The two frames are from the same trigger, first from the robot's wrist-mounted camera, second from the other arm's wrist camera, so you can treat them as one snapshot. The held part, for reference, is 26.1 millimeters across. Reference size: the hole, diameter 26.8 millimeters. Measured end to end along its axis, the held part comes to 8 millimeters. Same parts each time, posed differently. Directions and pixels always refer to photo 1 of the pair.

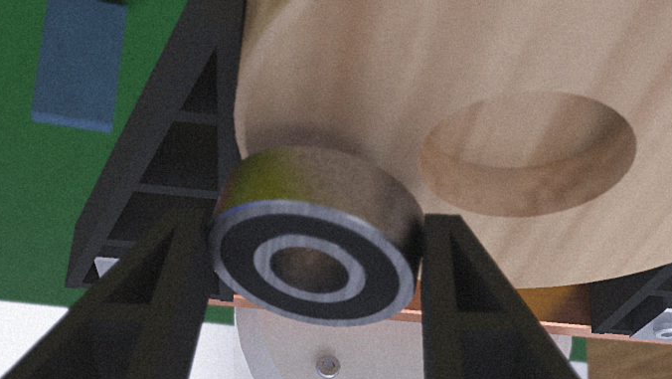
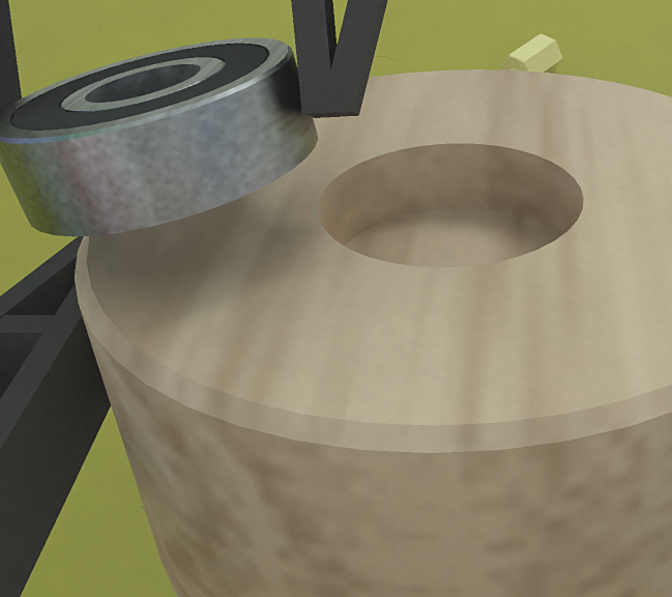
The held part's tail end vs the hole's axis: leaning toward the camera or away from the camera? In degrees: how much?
toward, 6 degrees
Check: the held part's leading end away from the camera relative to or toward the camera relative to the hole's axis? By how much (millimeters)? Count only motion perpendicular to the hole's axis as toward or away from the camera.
away, 2 mm
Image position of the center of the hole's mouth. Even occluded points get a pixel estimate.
(525, 160)
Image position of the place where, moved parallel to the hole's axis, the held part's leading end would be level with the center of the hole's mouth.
(325, 173)

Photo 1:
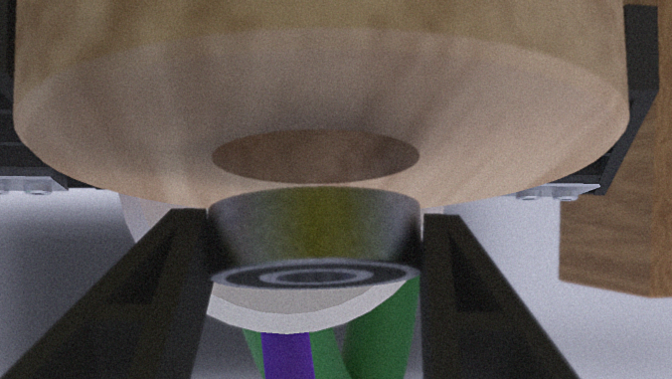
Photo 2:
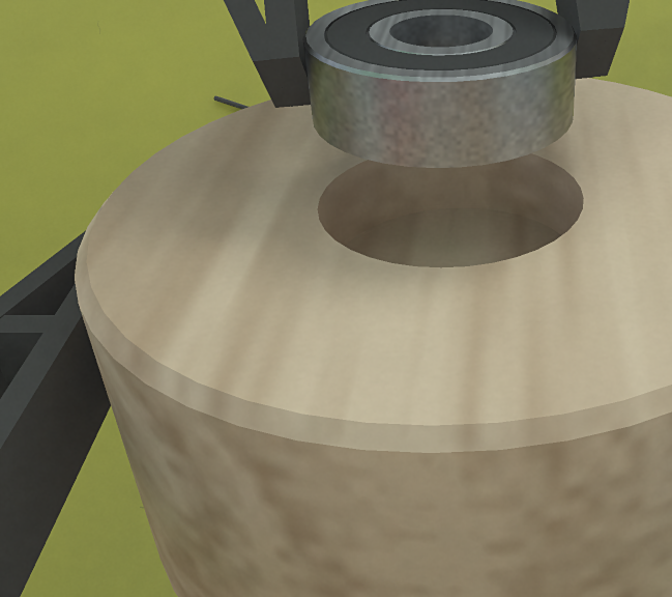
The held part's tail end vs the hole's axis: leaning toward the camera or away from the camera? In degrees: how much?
0 degrees
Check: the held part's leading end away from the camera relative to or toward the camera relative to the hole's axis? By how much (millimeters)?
toward, 4 mm
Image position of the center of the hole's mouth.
(316, 159)
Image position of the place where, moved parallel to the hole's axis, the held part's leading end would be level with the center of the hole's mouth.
(313, 150)

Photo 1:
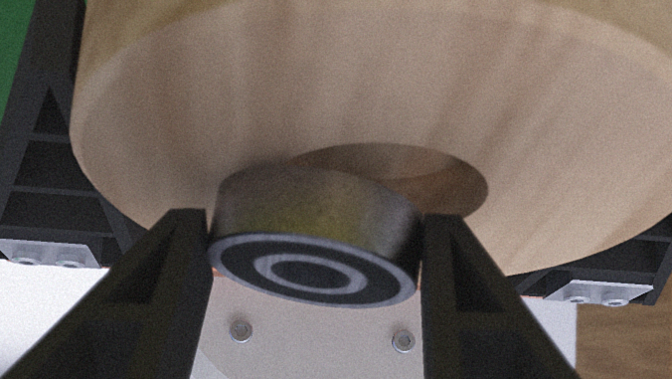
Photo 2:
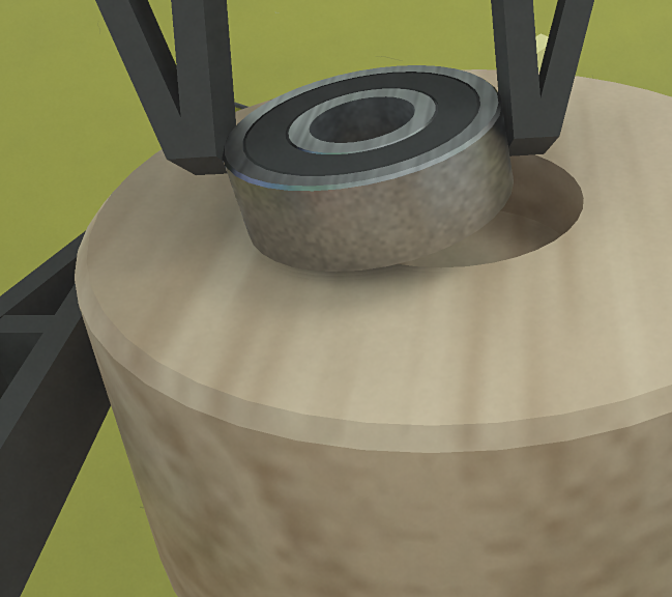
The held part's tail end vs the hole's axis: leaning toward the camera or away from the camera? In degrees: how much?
away, 1 degree
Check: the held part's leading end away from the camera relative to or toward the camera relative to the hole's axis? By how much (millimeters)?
away, 2 mm
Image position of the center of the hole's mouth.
(378, 193)
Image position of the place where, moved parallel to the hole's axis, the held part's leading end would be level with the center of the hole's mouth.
(322, 199)

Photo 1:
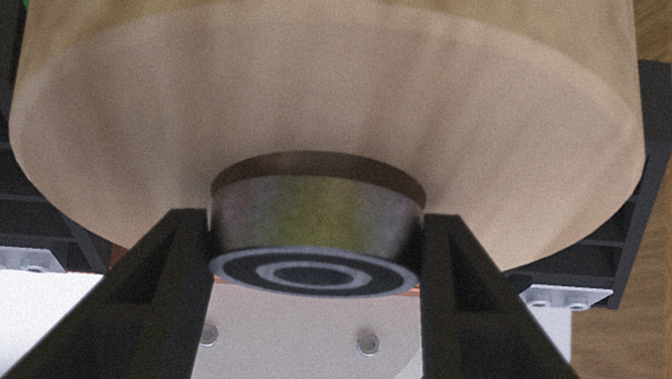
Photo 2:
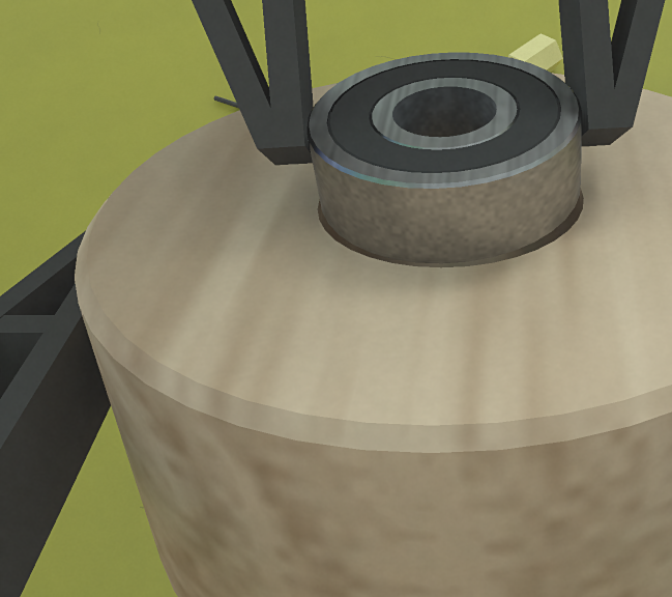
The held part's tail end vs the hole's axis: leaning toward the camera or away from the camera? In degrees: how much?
away, 6 degrees
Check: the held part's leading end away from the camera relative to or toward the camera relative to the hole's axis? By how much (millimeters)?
0 mm
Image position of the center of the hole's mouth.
(318, 200)
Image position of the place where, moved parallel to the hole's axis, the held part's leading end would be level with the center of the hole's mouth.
(319, 200)
